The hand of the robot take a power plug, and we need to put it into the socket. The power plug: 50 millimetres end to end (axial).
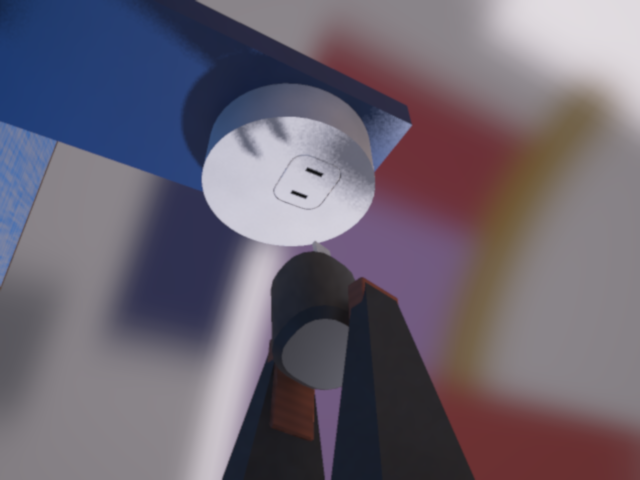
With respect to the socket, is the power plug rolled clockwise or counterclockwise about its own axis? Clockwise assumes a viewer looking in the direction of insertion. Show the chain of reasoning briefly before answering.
Across its tip, its midline runs from (295, 275) to (322, 245)
Matched to the socket, that would run from (299, 277) to (318, 242)
So it's rolled about 13° clockwise
Answer: Clockwise
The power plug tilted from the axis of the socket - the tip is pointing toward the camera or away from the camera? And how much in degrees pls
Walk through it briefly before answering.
If it were straight, the power plug would be seen about 51° from end-on
It's seen about 27° from end-on
Its rear end leans 51 - 27 = 24° toward the camera, so its tip points away from the camera
Answer: Away, 24°
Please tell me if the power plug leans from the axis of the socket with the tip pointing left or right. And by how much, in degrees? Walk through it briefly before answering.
Tip at (308, 260)
30 mm back along its center line: (317, 309)
If it were straight, that would be at (309, 340)
The difference has a component of 8.3 px right
At about 3.54 px/mm, that's 8.3 / 3.54 = 2.3 mm
Its rear end leans asin(2.3 / 30) = 4° that way, so its tip points left
Answer: Left, 4°
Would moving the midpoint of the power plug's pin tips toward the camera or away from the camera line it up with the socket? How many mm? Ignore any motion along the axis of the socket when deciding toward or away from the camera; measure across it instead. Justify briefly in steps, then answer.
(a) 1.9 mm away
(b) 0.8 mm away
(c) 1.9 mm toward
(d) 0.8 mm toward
Tip at (308, 260), socket at (306, 183)
Gap along the axis ≈ 35.9 mm
Pushed straight in, it lands at (307, 187)
Its miss has a component of 3.7 px away from the camera
Scale that way ≈ 1.96 px/mm
Offset = 3.7 / 1.96 = 1.9 mm
Answer: c
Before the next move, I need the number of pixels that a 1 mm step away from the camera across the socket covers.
2.0
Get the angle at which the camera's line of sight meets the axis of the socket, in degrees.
42°
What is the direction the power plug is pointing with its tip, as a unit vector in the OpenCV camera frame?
[-0.10, -0.41, 0.90]
